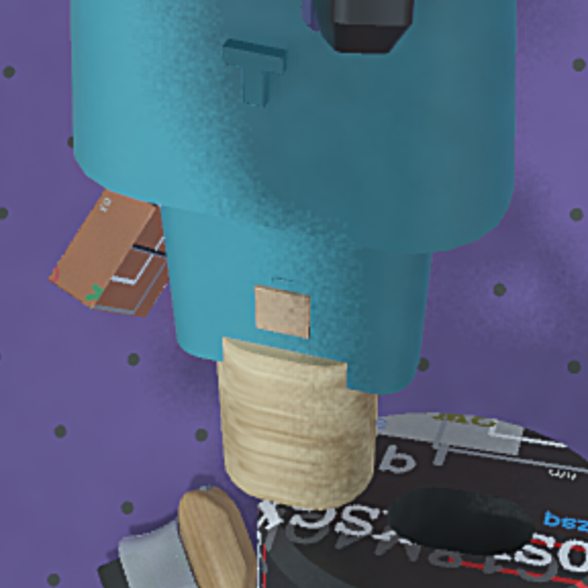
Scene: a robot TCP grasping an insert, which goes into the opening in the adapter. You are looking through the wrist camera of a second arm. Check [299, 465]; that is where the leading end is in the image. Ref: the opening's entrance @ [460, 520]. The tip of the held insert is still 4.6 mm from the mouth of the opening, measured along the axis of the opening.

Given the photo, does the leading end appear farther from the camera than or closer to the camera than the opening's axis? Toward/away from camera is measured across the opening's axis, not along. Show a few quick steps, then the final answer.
Leading end at [299, 465], opening at [460, 520]
Gap along the axis ≈ 4.6 mm
Pushed straight in, it lands at [298, 506]
Its miss has a component of 6.5 px farther from the camera
Scale that way ≈ 5.95 px/mm
Offset = 6.5 / 5.95 = 1.1 mm
=> Farther
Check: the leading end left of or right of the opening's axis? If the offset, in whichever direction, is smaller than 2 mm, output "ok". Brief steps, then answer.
Leading end at [299, 465], opening at [460, 520]
Gap along the axis ≈ 4.6 mm
Pushed straight in, it lands at [298, 506]
Its miss has a component of 163.1 px left
Scale that way ≈ 10.49 px/mm
Offset = 163.1 / 10.49 = 15.5 mm
=> Left
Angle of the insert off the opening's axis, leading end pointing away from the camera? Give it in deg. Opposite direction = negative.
19
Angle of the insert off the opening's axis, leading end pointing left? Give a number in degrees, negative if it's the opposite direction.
0
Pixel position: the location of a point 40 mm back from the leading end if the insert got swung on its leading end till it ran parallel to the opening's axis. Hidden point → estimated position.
[313, 37]
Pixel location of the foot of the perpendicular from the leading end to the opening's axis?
[465, 479]
